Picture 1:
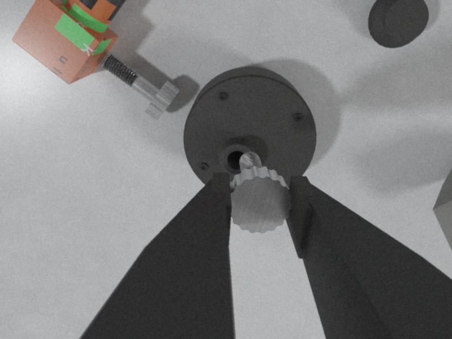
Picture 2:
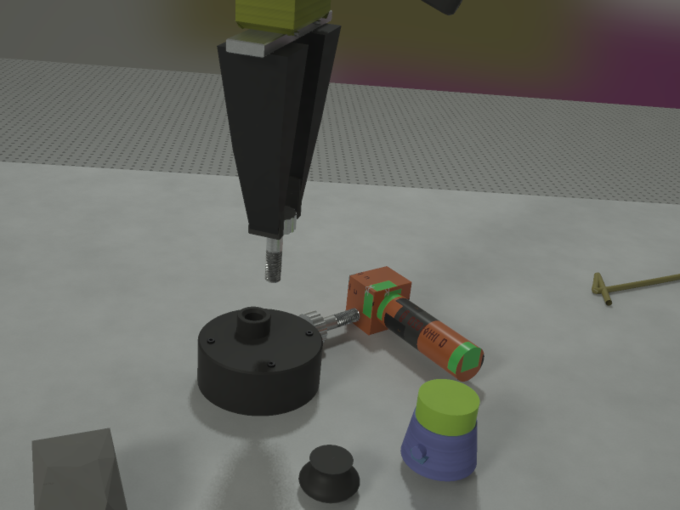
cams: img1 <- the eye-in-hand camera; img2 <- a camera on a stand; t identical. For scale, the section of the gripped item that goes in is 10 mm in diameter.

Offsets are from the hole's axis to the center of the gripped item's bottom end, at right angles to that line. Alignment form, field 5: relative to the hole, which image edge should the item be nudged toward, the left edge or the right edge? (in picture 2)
Left edge
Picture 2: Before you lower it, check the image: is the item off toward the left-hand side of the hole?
No
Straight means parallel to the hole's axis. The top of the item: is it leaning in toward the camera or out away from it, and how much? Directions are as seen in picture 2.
In toward the camera, 3 degrees
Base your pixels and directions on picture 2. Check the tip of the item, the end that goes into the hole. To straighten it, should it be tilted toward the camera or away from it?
Toward the camera
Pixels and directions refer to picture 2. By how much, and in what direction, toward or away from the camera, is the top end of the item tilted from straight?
3° toward the camera
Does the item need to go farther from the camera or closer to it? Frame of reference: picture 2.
Farther from the camera, by 9.4 mm.
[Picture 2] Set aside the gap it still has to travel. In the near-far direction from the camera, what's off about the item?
It's too near the camera.
